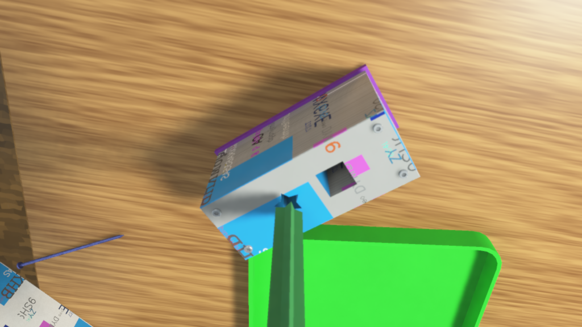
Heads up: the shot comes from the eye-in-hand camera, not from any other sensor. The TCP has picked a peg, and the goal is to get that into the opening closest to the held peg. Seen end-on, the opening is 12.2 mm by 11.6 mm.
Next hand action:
Roll the peg 28° clockwise, as seen from its tail end. Then guide it straight in.
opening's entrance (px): [288, 203]
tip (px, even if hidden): [288, 212]
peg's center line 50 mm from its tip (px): [285, 304]
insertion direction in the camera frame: [0.00, -0.49, 0.87]
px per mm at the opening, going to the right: 2.3
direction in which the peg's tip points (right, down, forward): [0.00, -0.49, 0.87]
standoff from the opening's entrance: 6.4 mm
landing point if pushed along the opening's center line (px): [288, 203]
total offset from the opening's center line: 0.0 mm
